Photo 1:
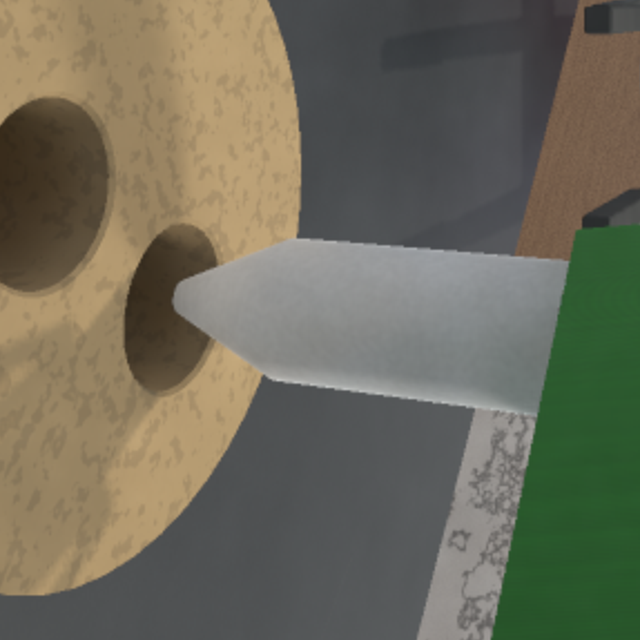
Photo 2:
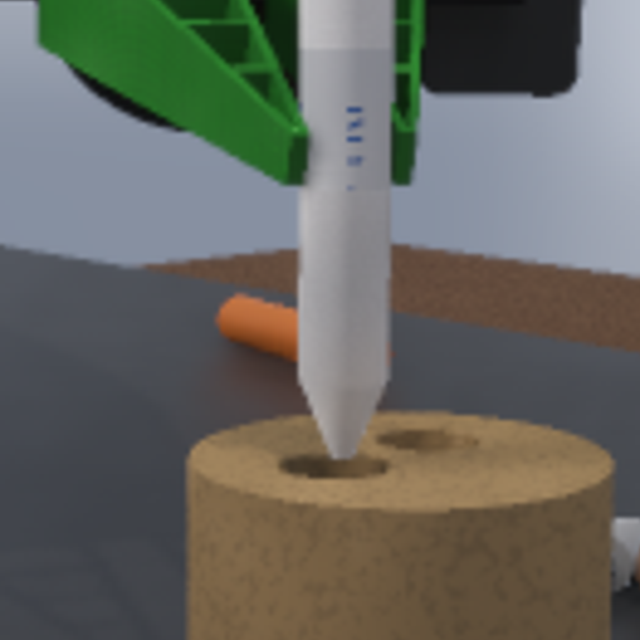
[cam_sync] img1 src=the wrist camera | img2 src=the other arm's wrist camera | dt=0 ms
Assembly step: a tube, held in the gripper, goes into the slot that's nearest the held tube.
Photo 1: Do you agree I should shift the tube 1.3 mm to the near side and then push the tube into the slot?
Not yet. That move goes the wrong way. Move the tube 1.3 mm to the far side. Then push it straight in.

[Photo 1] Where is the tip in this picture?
(183, 296)

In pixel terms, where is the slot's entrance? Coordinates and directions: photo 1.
(178, 306)

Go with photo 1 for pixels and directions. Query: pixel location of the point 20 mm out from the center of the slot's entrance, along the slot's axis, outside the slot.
(336, 324)

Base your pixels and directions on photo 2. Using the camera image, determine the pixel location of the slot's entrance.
(333, 465)

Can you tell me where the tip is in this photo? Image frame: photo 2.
(342, 456)

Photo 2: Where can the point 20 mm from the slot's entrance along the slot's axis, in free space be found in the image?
(335, 345)

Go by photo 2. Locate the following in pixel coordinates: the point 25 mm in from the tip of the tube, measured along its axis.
(344, 307)

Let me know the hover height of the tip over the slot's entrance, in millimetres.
1.2

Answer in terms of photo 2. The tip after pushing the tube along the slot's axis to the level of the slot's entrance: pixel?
(342, 464)

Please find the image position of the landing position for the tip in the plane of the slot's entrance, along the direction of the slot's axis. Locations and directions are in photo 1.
(173, 295)
